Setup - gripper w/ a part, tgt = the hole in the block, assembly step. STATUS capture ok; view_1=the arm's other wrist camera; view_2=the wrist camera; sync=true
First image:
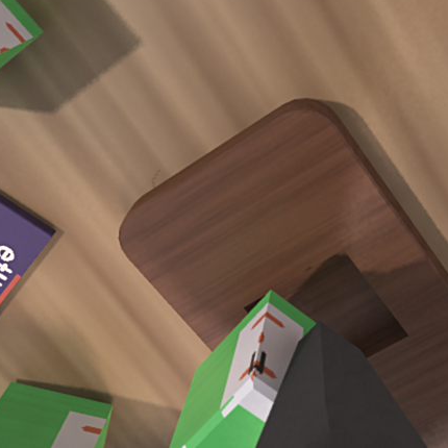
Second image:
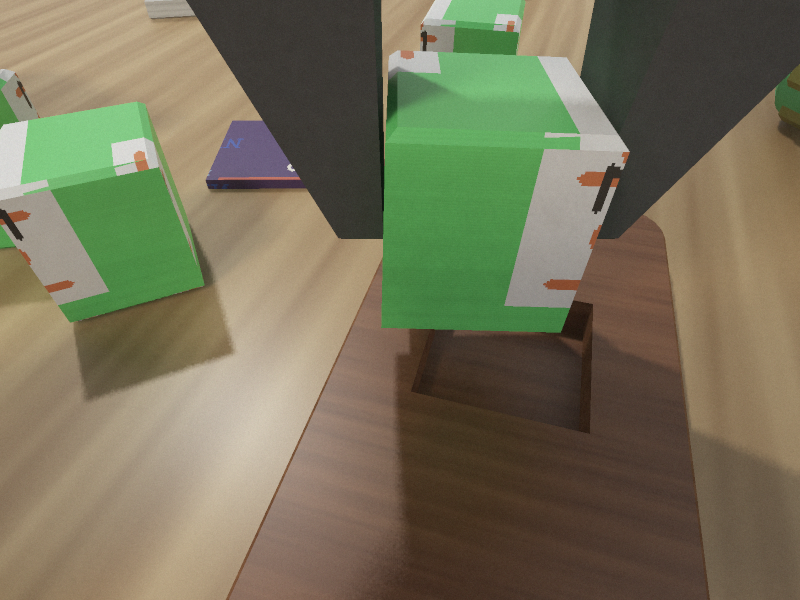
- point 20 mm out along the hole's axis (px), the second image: [539, 217]
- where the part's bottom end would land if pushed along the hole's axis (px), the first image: [284, 331]
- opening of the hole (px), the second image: [508, 344]
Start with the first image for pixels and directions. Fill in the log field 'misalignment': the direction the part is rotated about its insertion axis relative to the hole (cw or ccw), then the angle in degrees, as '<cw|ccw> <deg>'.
ccw 16
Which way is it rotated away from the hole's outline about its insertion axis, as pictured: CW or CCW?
CCW
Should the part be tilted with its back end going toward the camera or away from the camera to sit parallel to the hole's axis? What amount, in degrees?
away, 3 degrees
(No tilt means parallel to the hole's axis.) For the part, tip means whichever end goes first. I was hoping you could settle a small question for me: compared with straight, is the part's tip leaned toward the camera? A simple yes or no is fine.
No
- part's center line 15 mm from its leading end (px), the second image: [480, 166]
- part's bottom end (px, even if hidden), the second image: [462, 276]
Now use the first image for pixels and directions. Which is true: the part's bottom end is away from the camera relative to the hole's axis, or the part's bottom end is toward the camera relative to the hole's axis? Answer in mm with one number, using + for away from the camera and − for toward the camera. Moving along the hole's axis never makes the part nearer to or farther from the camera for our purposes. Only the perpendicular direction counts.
+3
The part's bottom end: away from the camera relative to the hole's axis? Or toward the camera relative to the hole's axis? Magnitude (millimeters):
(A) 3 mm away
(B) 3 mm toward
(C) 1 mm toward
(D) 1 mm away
A
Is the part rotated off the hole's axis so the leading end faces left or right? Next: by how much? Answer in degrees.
right, 1 degree
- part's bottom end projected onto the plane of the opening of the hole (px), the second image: [457, 319]
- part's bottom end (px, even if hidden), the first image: [280, 360]
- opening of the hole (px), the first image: [326, 321]
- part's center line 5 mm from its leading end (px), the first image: [277, 380]
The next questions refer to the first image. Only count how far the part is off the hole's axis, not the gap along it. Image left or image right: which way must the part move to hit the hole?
Image right
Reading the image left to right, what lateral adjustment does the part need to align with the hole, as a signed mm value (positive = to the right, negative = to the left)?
+7 mm
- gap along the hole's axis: 8 mm
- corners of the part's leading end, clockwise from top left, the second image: [391, 231], [521, 236], [548, 331], [389, 327]
